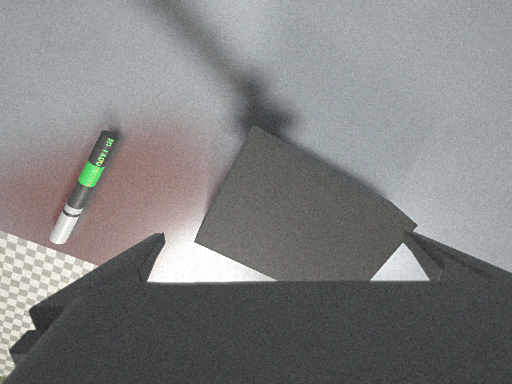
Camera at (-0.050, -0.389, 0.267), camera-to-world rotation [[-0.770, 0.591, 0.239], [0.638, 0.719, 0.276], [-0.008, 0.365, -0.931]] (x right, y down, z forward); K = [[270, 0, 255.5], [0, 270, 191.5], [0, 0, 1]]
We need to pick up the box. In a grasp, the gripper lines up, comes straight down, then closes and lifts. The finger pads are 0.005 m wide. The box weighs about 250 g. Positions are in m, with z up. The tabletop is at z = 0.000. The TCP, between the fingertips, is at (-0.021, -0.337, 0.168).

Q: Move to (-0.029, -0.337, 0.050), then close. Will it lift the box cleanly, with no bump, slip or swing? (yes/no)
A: no

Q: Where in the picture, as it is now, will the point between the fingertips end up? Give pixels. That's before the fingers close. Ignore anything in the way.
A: (278, 156)

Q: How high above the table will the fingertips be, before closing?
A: 0.050 m
